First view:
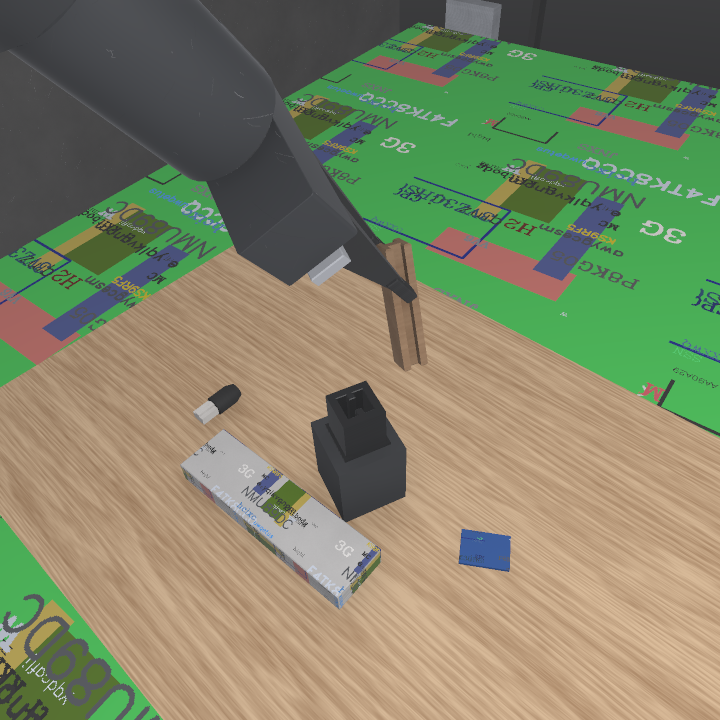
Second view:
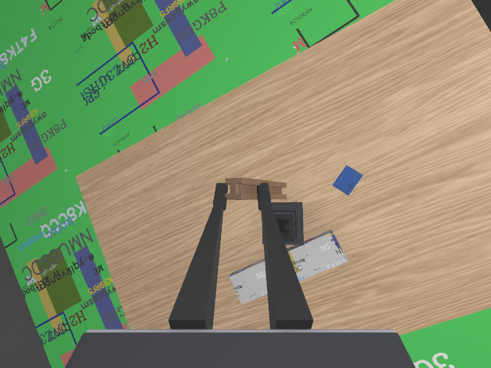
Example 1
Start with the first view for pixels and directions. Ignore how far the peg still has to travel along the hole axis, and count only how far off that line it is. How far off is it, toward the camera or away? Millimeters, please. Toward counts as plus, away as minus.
-15 mm

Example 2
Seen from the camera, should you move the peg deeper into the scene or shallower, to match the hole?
Shallower

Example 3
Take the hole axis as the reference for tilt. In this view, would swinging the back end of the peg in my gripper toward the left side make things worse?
Yes

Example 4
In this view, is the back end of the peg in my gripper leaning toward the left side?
Yes

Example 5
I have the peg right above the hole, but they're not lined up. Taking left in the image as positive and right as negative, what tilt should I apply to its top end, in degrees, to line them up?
-8°

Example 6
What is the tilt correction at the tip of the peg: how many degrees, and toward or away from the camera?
19° away from the camera

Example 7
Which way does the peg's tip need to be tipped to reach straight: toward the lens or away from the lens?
Away from the lens, by 19°.

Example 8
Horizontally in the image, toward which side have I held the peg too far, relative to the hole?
The right.

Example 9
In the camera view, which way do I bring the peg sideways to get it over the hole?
To the left

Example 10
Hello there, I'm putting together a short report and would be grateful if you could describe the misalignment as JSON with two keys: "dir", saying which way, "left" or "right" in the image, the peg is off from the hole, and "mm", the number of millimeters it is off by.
{"dir": "right", "mm": 34}
